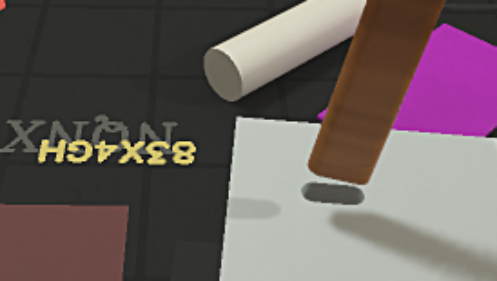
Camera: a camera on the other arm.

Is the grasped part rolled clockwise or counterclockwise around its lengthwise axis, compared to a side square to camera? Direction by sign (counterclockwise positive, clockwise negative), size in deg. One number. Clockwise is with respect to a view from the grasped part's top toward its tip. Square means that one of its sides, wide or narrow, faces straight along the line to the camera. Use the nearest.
+16
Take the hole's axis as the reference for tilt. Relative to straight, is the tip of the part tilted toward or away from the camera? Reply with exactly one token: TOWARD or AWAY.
TOWARD
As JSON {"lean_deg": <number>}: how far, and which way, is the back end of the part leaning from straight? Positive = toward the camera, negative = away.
{"lean_deg": -3}
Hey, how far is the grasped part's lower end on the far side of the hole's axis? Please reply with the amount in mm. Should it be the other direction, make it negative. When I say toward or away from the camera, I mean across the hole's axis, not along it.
-3
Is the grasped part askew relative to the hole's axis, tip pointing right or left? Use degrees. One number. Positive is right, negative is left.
-10
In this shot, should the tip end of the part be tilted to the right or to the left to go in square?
It should be tilted to the right.
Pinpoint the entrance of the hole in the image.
[332, 193]
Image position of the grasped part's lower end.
[337, 172]
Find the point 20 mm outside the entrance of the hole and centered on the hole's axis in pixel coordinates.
[348, 83]
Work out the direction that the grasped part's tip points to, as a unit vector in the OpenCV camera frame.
[-0.20, 0.82, 0.54]
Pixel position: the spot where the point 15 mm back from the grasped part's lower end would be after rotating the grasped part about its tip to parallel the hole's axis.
[350, 85]
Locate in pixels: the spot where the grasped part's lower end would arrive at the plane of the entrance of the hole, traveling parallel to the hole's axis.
[332, 208]
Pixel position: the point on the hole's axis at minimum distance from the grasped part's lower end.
[337, 158]
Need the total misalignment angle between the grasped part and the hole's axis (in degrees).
10 degrees
